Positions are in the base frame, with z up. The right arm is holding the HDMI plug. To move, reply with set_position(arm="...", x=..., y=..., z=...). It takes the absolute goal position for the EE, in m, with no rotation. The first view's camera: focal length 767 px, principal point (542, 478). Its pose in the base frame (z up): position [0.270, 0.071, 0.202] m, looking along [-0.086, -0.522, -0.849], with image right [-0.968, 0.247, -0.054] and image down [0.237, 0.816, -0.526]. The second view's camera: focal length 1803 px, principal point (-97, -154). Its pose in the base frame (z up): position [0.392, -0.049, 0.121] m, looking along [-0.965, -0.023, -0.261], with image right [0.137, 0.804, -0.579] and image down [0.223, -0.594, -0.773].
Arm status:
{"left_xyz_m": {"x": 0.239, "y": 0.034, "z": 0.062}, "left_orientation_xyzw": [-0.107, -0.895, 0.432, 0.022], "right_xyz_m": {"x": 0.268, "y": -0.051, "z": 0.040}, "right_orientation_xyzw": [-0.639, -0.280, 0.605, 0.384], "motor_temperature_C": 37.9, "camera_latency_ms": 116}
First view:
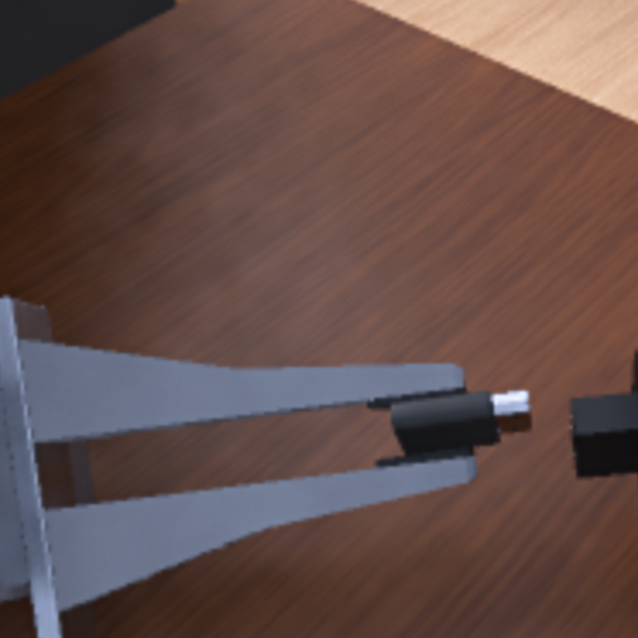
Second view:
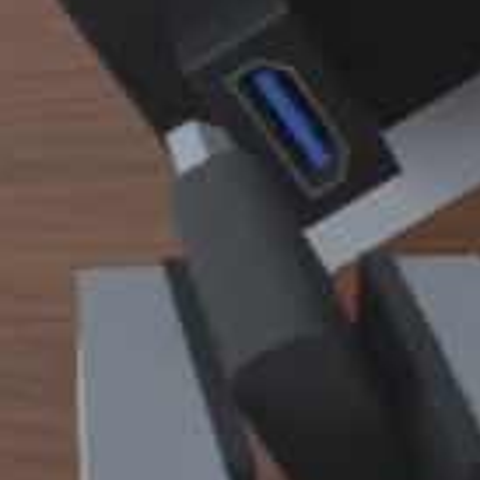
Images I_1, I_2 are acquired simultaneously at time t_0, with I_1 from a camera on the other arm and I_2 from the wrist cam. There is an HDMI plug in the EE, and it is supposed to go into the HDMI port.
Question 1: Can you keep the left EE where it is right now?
set_position(arm="left", x=0.239, y=0.034, z=0.062)
